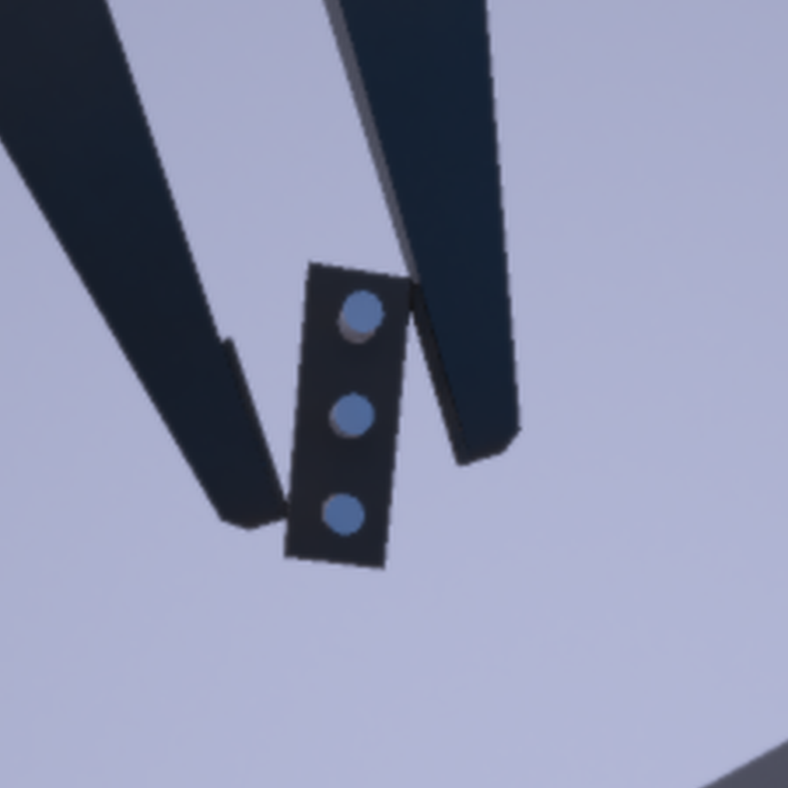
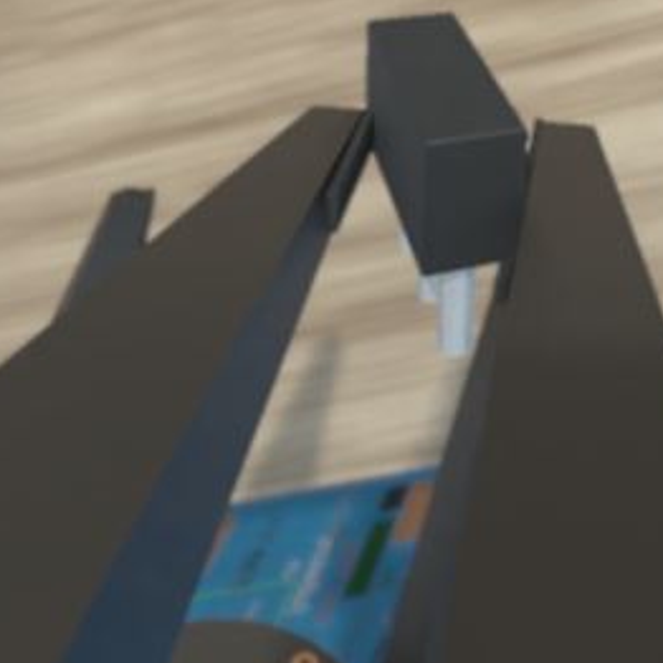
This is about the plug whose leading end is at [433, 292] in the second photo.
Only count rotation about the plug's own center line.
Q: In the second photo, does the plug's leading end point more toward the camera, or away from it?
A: away

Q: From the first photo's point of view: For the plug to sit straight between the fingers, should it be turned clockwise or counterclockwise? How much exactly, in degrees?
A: counterclockwise, 24°

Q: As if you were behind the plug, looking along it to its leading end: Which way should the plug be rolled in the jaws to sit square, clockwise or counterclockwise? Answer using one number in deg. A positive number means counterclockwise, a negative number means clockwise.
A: -24
